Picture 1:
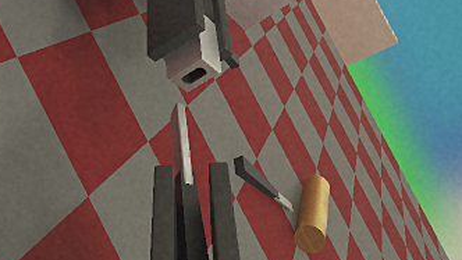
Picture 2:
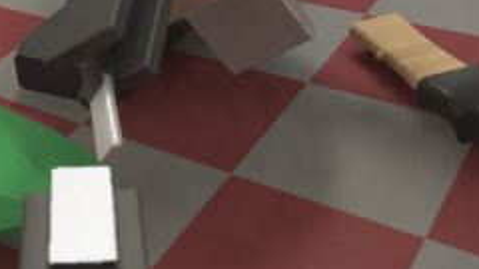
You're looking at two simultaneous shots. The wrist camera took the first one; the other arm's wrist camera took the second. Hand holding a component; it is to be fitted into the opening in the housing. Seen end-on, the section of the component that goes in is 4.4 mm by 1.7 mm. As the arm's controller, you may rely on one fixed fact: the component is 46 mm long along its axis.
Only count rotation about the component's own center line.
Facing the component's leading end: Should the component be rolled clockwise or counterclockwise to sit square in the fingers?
clockwise
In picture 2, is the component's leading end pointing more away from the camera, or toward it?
toward
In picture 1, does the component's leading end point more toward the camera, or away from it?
away
